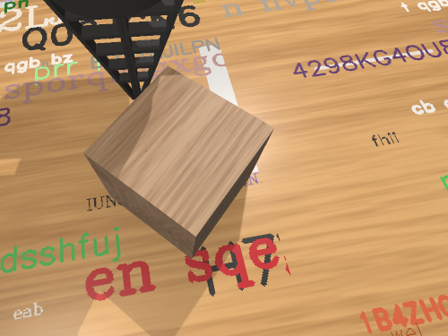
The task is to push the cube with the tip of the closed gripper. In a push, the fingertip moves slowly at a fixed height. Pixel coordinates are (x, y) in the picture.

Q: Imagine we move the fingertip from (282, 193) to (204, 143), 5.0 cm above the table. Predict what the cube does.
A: It slides, and turns counterclockwise by about 20° (seen from above).
